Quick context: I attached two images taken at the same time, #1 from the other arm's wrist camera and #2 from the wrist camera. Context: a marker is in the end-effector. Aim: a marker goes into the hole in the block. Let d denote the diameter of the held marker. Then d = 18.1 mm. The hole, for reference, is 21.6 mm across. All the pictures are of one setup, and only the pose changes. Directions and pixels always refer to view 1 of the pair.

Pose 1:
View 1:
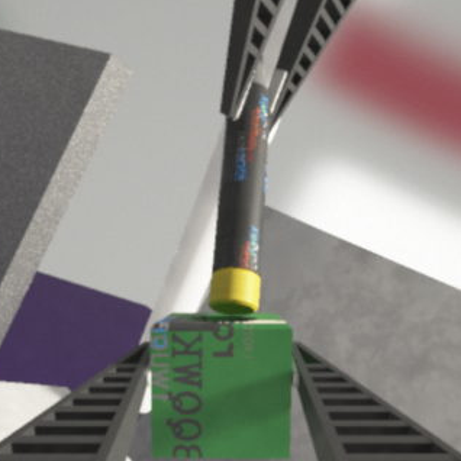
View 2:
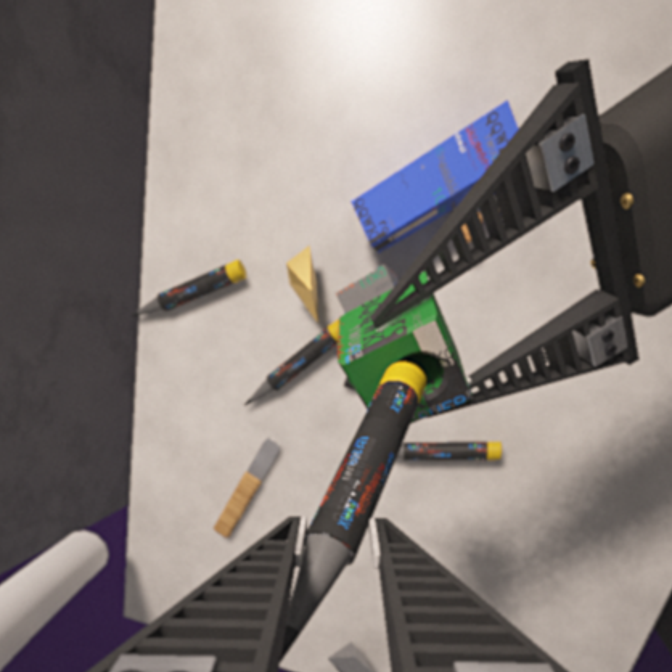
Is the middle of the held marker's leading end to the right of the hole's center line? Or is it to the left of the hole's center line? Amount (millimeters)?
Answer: 3.8 mm right
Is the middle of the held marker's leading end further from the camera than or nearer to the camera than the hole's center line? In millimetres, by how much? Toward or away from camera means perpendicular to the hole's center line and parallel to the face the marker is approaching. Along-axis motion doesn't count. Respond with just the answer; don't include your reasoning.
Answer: 4.9 mm further
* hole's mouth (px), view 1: [222, 318]
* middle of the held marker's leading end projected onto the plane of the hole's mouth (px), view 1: [232, 317]
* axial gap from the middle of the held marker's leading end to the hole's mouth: 3.0 mm

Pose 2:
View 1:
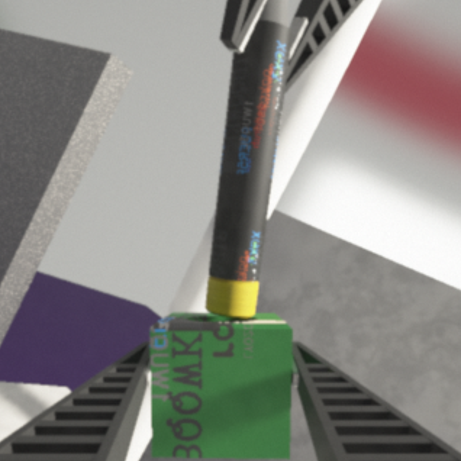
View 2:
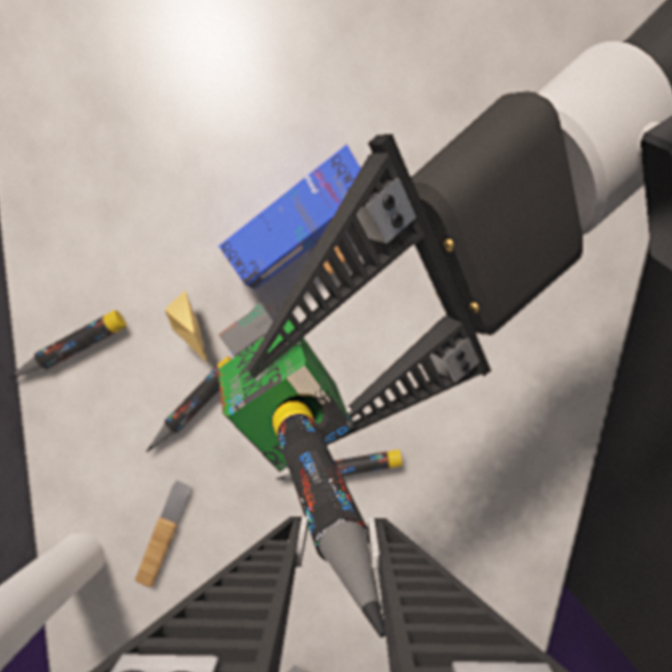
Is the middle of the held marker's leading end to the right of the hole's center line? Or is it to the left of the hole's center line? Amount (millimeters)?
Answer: 2.5 mm right
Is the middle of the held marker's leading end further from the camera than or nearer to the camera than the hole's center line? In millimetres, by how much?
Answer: 4.0 mm further
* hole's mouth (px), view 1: [222, 318]
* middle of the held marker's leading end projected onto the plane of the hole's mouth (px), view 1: [229, 317]
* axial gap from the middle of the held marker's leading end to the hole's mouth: 1.7 mm

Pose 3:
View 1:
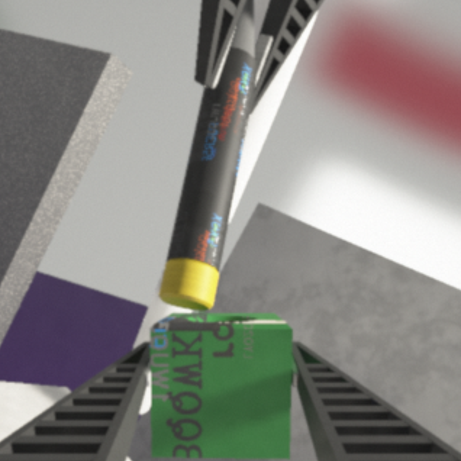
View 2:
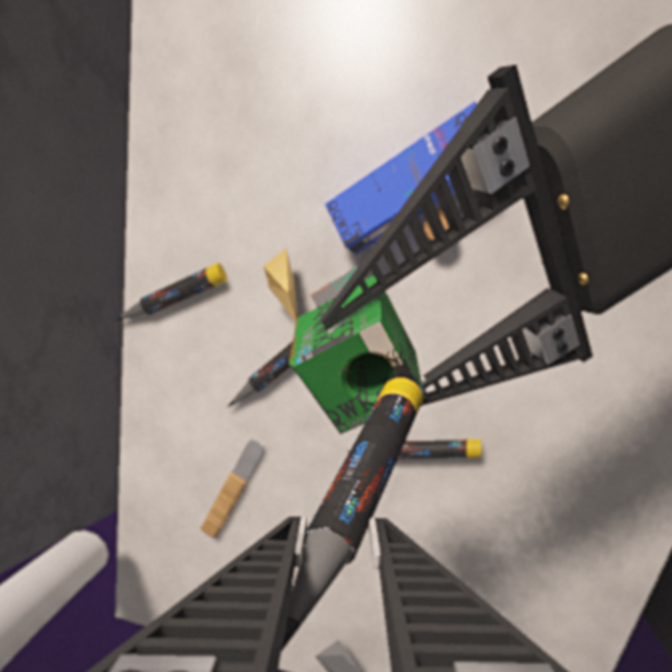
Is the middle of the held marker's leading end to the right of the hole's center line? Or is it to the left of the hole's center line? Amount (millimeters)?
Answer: 12.7 mm left
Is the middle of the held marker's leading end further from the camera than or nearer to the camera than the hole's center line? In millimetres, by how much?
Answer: 9.2 mm nearer
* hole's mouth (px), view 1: [222, 318]
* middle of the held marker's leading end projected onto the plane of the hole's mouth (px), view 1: [185, 321]
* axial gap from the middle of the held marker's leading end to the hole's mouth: 5.6 mm

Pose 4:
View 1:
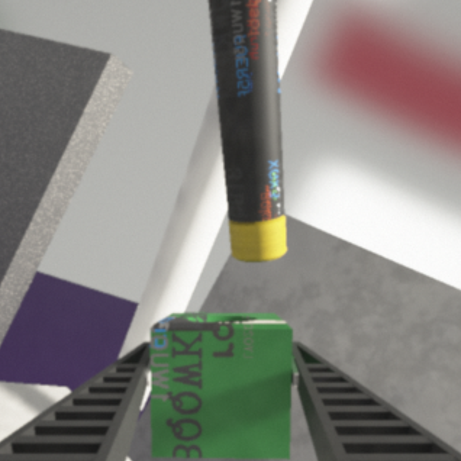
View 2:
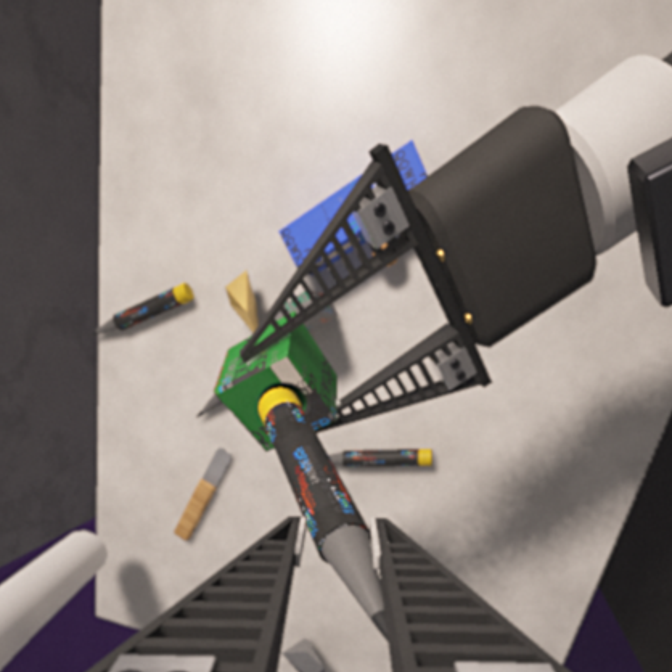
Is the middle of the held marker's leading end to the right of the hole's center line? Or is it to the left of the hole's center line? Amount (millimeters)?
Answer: 12.3 mm right
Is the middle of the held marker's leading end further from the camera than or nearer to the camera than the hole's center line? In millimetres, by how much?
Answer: 6.8 mm nearer
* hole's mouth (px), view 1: [222, 318]
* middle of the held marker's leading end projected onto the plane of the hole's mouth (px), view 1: [257, 320]
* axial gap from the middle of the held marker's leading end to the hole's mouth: 22.1 mm
